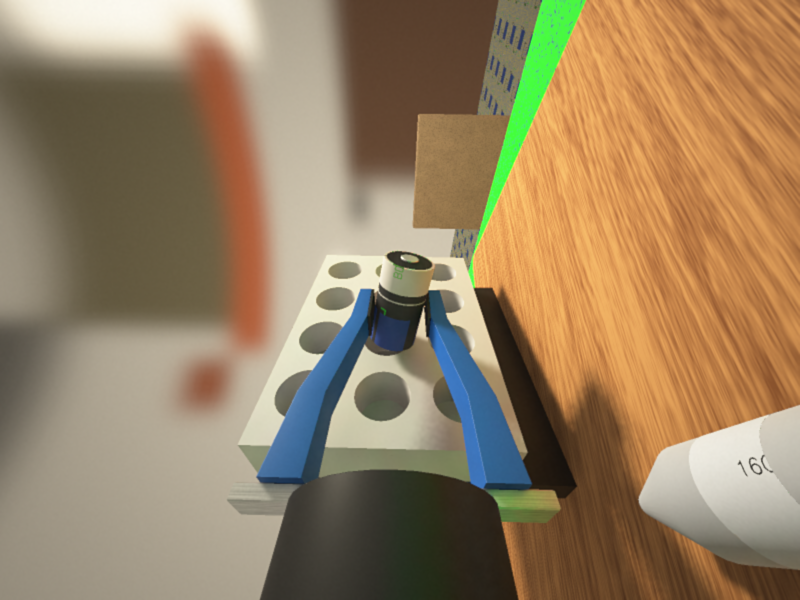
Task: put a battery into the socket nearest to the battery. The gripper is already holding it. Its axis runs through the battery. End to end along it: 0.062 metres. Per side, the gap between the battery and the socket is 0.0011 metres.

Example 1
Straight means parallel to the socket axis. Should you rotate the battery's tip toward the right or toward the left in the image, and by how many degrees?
Toward the right, 11°
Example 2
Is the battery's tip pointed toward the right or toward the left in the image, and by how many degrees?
Toward the left, 11°
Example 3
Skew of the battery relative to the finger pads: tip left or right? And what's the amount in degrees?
10° left
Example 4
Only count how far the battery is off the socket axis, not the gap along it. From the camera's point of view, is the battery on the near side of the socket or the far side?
The near side.
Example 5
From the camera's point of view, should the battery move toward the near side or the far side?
Toward the far side.
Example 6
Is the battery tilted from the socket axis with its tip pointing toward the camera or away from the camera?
toward
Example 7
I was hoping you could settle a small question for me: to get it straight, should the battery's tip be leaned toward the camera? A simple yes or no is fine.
No
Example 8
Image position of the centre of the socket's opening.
[386, 338]
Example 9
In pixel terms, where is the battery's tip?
[392, 336]
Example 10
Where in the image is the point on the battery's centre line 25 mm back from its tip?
[398, 308]
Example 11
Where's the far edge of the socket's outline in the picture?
[386, 322]
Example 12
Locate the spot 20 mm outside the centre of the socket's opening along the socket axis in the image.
[386, 318]
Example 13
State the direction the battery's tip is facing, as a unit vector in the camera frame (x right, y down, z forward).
[-0.19, 0.86, 0.47]
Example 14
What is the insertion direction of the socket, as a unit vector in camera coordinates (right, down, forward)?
[-0.01, 0.79, 0.61]
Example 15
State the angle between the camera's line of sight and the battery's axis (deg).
54
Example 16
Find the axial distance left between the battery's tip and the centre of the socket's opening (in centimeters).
0.6
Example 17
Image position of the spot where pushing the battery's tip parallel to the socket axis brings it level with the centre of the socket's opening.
[392, 343]
